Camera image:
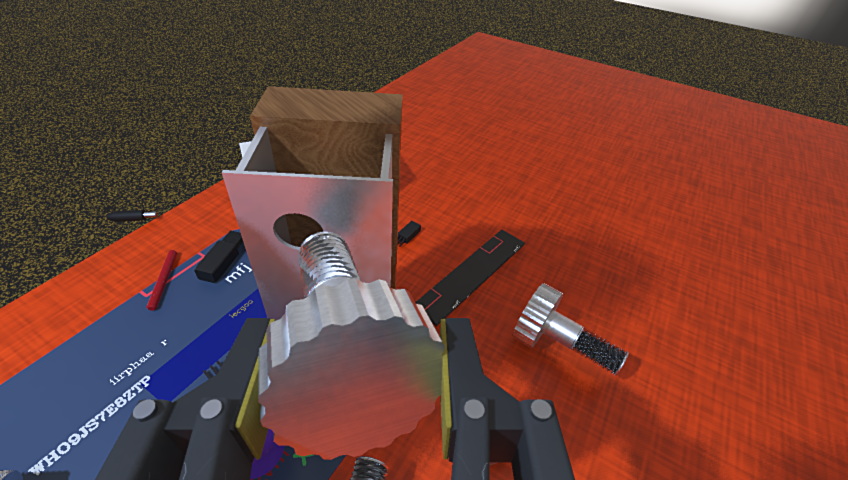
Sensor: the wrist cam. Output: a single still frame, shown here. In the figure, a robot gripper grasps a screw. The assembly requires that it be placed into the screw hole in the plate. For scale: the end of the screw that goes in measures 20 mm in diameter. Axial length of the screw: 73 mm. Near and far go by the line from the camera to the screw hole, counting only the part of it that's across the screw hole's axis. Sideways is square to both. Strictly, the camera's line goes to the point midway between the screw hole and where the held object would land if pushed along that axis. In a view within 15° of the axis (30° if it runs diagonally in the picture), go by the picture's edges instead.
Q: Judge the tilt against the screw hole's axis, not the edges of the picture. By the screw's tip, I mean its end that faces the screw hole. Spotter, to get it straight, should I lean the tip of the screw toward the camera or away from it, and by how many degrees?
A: Toward the camera, 20°

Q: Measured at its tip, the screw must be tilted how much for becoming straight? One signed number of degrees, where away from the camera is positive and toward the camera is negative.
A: -20°

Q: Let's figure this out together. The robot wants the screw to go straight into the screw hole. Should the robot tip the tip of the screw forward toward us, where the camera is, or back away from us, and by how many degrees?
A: Forward toward us, 20 degrees.

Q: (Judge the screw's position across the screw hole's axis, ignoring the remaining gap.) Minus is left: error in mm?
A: 11 mm

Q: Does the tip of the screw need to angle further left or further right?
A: Further right

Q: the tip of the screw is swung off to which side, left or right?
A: left

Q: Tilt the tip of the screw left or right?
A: Right
